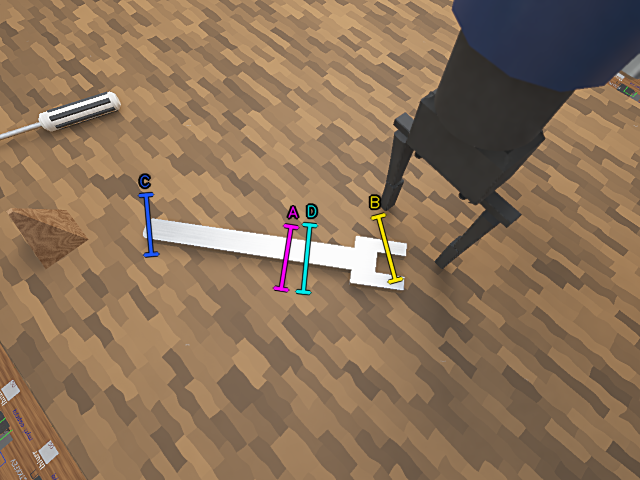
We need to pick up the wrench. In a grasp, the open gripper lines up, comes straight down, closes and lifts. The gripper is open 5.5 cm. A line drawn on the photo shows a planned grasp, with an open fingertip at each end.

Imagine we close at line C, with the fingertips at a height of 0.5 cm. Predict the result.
It slips out as the fingers close.
